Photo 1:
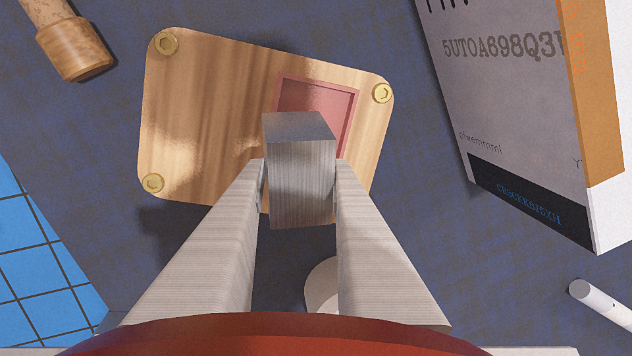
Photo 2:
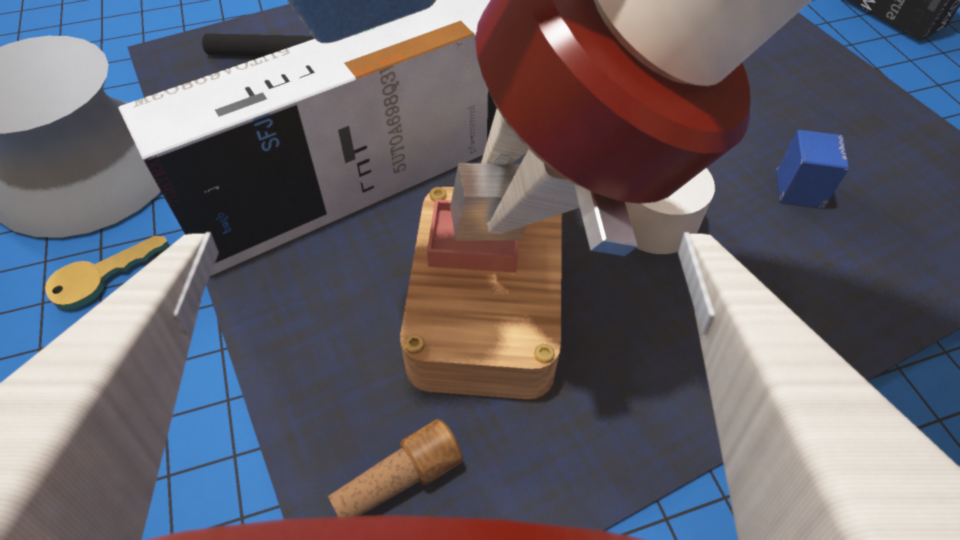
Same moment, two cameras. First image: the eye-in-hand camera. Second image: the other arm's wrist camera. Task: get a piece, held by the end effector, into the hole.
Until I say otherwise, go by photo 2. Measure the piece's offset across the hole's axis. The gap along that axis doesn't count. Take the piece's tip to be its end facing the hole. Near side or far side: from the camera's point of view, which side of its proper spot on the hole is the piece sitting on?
Near side

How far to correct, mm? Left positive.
4 mm

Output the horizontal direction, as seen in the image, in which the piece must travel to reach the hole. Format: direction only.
left

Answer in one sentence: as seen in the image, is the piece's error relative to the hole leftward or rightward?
Its error is rightward.

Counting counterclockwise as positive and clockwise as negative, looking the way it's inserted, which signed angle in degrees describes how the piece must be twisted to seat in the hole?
-13°

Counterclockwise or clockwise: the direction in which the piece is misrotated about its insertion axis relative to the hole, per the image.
counterclockwise

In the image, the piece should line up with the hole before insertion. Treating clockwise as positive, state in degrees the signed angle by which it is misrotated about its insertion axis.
-13°

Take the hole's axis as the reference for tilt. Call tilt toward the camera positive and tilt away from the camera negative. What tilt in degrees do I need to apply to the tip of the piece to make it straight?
-3°

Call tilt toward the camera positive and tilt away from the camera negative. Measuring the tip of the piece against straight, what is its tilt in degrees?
+3°

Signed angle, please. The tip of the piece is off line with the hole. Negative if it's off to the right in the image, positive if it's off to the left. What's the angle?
9°
